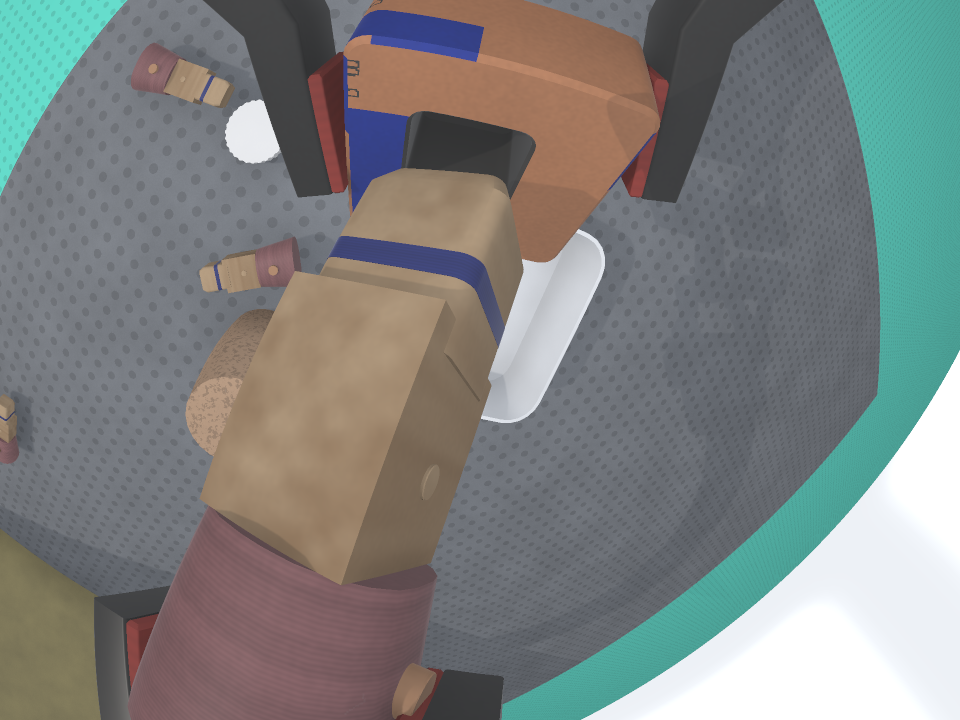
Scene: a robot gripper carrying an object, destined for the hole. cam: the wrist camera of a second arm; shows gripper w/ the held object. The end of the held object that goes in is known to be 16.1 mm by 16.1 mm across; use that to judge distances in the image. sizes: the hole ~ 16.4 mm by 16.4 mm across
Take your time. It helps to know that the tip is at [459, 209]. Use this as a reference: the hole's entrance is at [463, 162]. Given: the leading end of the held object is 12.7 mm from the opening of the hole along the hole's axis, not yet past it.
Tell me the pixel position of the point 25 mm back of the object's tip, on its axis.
[374, 412]
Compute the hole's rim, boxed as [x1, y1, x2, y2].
[402, 111, 536, 206]
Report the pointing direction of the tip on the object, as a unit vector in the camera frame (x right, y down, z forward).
[0.32, -0.90, 0.29]
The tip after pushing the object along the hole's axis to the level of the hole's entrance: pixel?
[471, 135]
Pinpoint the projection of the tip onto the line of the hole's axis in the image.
[451, 235]
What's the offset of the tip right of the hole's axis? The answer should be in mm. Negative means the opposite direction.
0.5
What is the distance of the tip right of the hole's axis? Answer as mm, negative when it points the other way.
0.5
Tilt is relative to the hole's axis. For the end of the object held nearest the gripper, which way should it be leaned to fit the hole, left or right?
right
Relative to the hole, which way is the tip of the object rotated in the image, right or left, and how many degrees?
Right, 13 degrees
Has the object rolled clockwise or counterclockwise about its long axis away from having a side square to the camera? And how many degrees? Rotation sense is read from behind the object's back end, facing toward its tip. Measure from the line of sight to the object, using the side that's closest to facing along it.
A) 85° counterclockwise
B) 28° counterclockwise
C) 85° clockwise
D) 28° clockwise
B
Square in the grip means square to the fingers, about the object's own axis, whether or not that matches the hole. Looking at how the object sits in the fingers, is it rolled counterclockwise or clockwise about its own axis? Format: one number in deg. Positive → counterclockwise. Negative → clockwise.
6
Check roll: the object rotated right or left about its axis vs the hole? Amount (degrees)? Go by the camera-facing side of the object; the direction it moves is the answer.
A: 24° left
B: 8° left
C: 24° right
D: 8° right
A
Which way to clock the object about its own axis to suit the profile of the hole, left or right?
Right
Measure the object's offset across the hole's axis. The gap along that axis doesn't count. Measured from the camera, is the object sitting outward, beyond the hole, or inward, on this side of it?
Inward
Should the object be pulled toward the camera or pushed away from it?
pushed
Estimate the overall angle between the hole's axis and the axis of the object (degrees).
13
